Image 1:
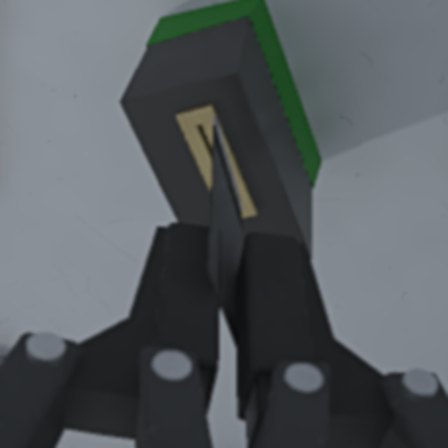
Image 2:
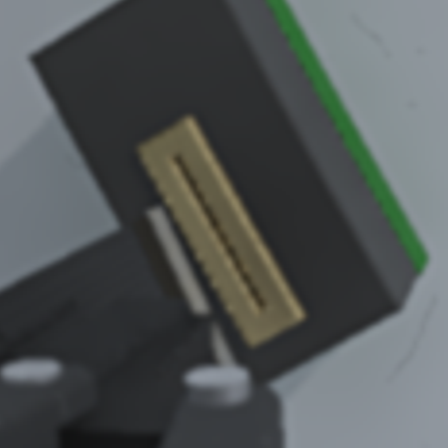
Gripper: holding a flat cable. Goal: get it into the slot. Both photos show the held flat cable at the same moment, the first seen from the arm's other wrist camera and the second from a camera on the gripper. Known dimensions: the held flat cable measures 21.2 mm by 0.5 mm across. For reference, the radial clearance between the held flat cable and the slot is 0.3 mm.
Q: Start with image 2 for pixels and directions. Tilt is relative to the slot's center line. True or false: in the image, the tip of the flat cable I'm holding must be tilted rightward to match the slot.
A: False

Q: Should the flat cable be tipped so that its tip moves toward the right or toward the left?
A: Its tip should move toward the left.

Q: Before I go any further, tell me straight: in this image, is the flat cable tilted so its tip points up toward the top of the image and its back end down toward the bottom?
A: Yes

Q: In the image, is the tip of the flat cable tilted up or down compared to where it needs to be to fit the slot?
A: up

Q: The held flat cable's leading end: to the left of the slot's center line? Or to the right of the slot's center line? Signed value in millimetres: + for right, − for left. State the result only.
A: -1.9

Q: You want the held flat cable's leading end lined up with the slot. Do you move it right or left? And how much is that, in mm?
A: 1.9 mm right

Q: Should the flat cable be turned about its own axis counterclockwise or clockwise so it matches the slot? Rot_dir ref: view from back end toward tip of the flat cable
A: counterclockwise

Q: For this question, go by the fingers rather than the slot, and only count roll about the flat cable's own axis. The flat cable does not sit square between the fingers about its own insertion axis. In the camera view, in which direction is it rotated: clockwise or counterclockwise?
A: Counterclockwise

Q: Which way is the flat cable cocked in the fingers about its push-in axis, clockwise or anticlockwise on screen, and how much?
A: anticlockwise, 23°

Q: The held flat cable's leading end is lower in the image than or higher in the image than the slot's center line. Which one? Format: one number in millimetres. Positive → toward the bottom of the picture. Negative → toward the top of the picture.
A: 5.9

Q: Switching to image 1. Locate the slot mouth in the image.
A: (217, 168)

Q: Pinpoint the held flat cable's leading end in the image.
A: (228, 160)

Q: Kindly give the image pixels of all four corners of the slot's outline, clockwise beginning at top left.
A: (196, 126), (201, 125), (237, 207), (232, 208)

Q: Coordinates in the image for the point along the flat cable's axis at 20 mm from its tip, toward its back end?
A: (228, 219)

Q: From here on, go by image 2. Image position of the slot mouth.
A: (218, 233)

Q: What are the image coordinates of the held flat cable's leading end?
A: (196, 288)

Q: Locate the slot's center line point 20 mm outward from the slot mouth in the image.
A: (178, 257)

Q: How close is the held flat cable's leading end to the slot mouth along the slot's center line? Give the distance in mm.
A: 5.0 mm

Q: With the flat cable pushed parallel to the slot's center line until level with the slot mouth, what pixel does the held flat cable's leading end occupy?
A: (205, 281)

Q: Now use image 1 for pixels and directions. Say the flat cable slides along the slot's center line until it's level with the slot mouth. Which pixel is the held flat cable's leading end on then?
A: (230, 146)
